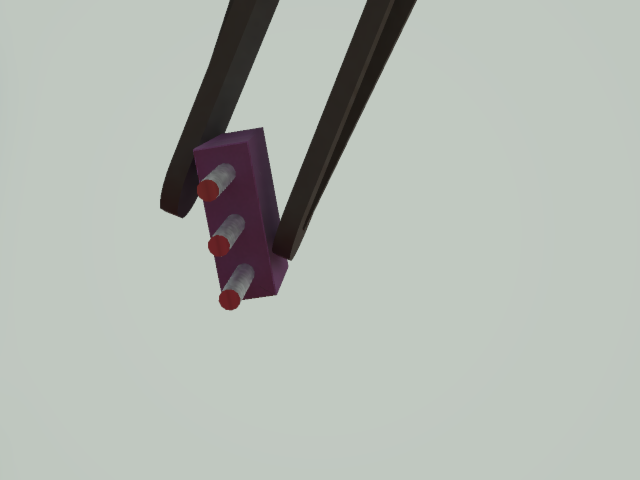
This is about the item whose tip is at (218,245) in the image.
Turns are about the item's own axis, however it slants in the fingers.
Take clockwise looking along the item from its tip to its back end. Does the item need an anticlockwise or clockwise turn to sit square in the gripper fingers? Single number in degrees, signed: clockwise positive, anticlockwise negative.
29

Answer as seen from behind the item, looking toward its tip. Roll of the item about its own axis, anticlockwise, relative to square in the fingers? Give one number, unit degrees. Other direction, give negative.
-29

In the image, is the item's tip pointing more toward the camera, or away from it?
toward
